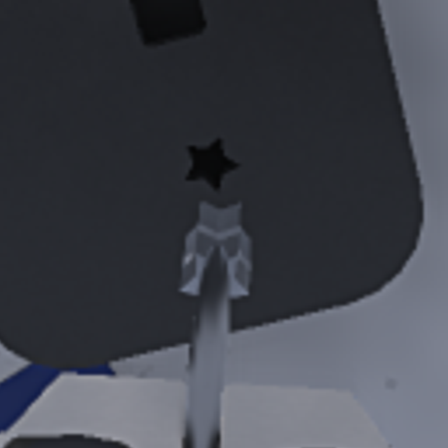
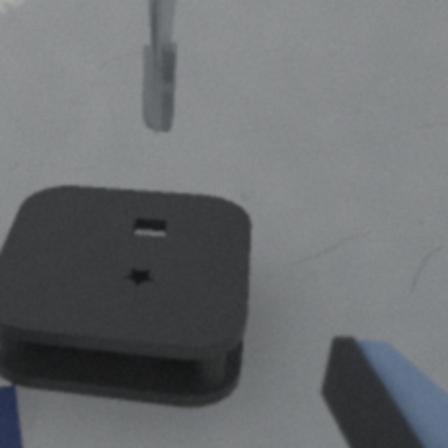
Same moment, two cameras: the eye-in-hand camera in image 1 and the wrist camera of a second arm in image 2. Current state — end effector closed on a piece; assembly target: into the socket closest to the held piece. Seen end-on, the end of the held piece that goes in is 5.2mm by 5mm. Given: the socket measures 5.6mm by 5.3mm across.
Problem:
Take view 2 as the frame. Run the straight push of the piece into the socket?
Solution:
Not yet. Tilt the piece's back end 3° away from the viewer, pivoting on its tip. Roll it 19° anticlockwise, as seen from its back end. Shift the piece 2.7 mm to the left and 1.4 mm toward the viewer. Then push it straight in.
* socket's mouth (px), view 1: x=210, y=164
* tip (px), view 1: x=219, y=222
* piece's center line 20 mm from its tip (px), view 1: x=212, y=310
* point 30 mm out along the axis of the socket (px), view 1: x=194, y=252
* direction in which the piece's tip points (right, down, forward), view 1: [0.04, -0.44, 0.90]
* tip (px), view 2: x=159, y=128
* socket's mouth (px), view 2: x=139, y=276
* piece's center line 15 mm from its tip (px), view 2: x=161, y=40
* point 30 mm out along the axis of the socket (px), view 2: x=142, y=126
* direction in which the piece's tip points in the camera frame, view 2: [0.08, 0.78, 0.62]
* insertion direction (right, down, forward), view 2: [0.06, 0.81, 0.58]
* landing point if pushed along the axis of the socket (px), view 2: x=154, y=272
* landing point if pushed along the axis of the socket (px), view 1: x=230, y=141
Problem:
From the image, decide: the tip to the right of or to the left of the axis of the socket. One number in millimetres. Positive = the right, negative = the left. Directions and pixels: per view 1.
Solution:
2.0
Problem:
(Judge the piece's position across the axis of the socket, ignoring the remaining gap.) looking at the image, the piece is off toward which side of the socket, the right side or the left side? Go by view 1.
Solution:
the right side
